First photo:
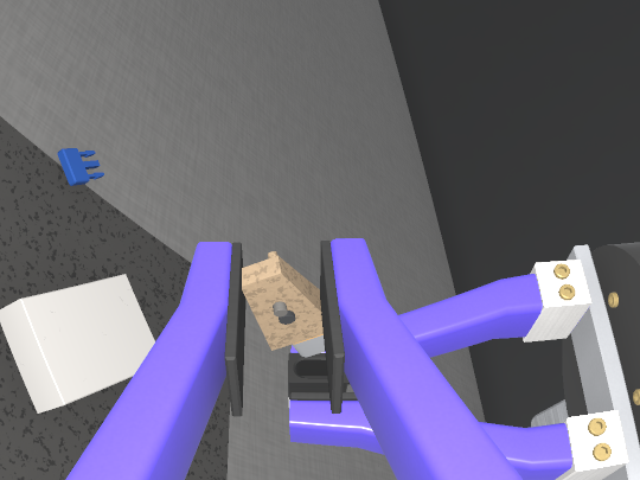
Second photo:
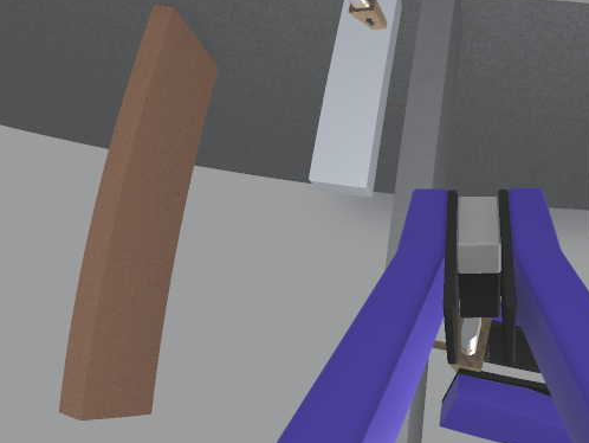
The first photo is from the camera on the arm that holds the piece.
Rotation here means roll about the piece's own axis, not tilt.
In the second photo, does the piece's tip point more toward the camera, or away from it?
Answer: Toward
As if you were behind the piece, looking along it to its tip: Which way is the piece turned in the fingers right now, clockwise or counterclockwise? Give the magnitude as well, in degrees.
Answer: 7° counterclockwise
